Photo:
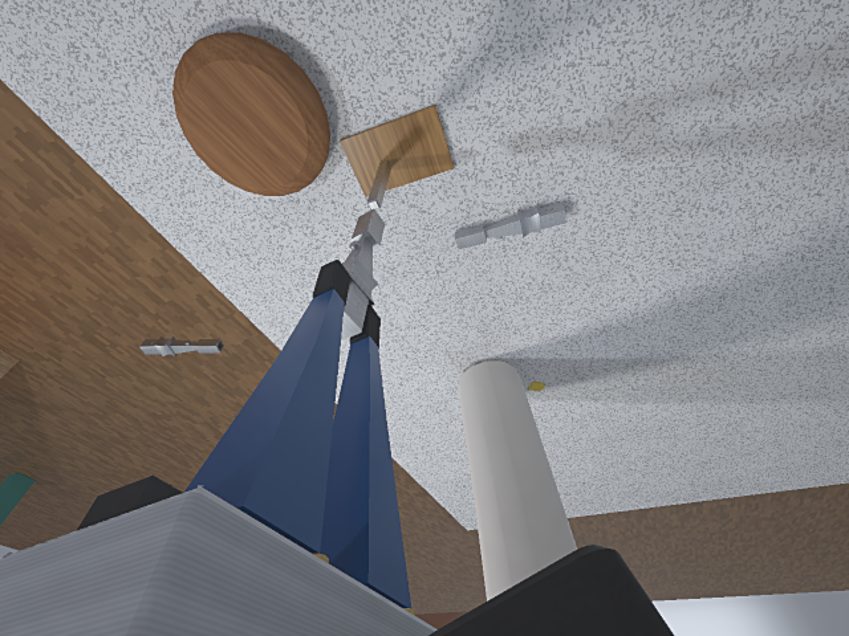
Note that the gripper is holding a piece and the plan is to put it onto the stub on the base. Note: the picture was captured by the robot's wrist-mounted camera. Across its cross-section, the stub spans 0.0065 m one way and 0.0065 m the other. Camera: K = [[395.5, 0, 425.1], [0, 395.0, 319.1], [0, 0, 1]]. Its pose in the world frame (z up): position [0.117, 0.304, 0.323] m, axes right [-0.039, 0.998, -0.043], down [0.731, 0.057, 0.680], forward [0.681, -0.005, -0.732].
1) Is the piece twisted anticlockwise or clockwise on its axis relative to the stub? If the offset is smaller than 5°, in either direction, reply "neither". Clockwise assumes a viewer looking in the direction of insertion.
Anticlockwise
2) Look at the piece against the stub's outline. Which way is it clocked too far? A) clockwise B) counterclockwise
B
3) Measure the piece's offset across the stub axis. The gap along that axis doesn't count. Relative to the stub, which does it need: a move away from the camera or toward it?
away
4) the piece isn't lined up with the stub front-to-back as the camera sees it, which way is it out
forward, toward the camera
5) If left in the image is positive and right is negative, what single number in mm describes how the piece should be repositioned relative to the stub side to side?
+1 mm
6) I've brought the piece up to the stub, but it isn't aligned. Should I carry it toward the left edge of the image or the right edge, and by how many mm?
The left edge, 1 mm
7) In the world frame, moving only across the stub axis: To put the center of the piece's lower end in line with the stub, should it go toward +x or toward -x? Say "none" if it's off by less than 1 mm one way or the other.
+x
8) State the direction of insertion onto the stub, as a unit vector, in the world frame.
[0.00, 0.00, -1.00]
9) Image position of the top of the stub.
(373, 205)
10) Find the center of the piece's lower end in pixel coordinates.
(371, 220)
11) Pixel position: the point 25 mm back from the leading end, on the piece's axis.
(365, 244)
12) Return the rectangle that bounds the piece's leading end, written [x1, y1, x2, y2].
[357, 208, 385, 232]
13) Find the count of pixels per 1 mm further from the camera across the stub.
1.5
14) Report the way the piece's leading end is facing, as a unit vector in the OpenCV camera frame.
[0.04, -0.68, 0.73]
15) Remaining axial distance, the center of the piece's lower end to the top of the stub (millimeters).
26 mm
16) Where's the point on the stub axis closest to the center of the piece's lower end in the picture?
(367, 226)
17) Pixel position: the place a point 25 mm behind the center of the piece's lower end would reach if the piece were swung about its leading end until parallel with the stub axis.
(365, 244)
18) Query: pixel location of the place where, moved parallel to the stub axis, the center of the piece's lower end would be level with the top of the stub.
(377, 199)
